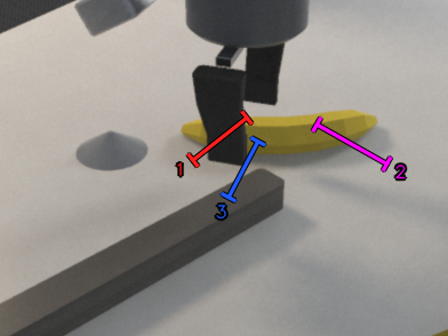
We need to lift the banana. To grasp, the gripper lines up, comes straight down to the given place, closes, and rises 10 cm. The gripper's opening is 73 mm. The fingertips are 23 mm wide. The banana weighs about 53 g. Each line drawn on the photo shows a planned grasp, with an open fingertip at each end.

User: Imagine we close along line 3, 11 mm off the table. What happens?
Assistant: A finger hits the banana on the way in.
